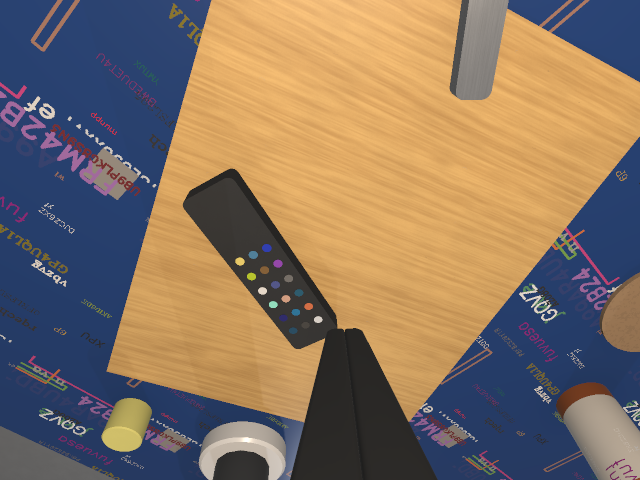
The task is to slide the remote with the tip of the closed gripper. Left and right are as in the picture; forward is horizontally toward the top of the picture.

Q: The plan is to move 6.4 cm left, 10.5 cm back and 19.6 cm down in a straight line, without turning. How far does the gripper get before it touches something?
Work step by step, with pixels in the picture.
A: Path of the gripper's tip: (344, 335) to (238, 266)
Height above the table: 20.5 cm to 1.0 cm
After 22.3 cm, a finger hits the remote at (239, 265).
Answer: About 22.3 cm
